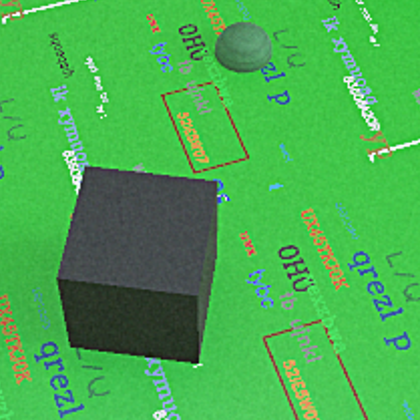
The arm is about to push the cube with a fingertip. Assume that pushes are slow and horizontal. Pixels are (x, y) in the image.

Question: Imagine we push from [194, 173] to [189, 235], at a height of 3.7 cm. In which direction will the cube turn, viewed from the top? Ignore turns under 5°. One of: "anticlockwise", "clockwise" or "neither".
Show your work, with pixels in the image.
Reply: In the image, it goes mostly down.
The center of mass is at [142, 265]. Projected to the push's height, it's at [141, 257].
The push's line passes right of the center of mass.
Pushing down, right of the center of mass, turns it clockwise.
Answer: clockwise
